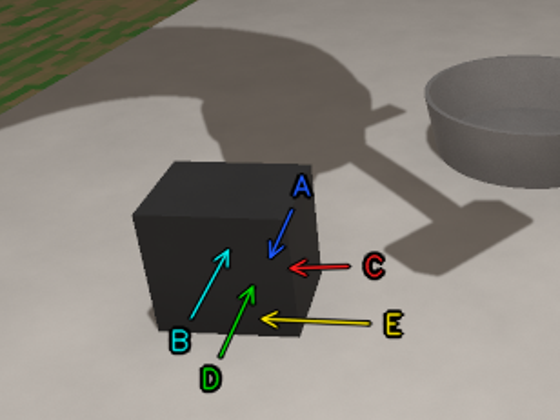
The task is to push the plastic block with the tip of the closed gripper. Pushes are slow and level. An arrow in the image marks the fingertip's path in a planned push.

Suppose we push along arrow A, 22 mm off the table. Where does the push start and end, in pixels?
From (292, 209) to (270, 257)

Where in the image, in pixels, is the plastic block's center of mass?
(235, 247)

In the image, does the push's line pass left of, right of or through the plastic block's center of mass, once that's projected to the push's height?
Right of it

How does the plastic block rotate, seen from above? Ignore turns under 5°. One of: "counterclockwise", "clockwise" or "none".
clockwise
